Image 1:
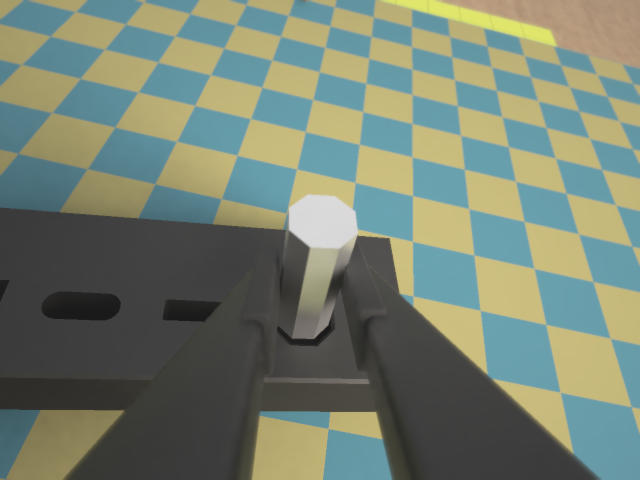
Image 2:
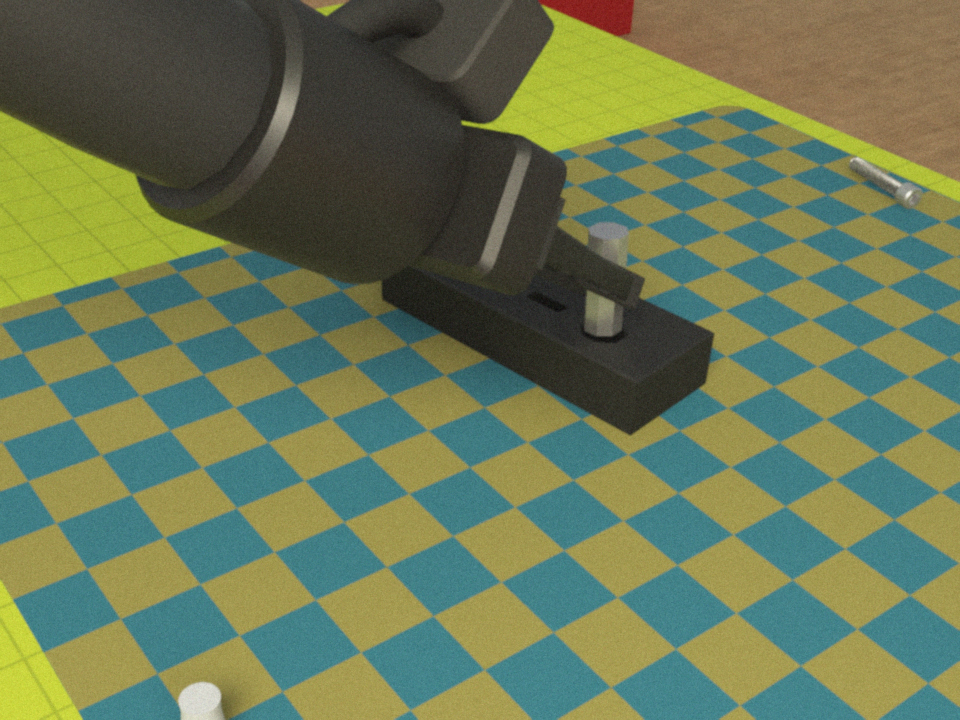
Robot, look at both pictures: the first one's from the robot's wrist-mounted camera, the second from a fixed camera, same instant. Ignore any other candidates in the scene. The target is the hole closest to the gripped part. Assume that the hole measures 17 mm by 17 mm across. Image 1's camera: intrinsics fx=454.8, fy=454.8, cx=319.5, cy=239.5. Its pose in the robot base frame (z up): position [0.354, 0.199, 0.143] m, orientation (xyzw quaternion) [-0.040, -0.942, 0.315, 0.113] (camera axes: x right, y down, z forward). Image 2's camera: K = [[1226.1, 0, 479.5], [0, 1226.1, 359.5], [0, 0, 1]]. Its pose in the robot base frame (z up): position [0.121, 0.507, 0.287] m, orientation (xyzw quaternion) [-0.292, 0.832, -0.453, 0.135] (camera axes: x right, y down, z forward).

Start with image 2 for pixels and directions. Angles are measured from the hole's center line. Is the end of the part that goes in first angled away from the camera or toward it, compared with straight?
toward
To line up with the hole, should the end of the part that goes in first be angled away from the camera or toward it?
away
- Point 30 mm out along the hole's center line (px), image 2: (611, 264)
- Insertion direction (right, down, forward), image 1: [-0.19, 0.60, 0.78]
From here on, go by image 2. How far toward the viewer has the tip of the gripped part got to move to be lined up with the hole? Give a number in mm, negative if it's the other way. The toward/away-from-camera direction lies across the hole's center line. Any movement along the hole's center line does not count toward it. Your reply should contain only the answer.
-0.3
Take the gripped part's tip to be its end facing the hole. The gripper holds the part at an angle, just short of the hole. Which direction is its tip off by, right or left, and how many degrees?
Right, 2.3 degrees
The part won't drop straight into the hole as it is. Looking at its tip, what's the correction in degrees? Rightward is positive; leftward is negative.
-2.3°
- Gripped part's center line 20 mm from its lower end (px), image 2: (605, 282)
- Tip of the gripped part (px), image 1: (302, 315)
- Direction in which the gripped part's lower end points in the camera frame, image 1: [-0.14, 0.61, 0.78]
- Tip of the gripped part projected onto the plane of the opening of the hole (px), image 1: (301, 317)
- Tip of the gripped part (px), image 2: (602, 326)
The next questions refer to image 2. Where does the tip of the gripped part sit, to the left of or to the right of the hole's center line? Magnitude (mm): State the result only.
Left, 0.8 mm
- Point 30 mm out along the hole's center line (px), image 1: (322, 256)
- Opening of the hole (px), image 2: (603, 330)
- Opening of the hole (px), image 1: (302, 315)
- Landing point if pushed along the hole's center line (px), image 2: (601, 330)
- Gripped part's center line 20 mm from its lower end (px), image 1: (310, 277)
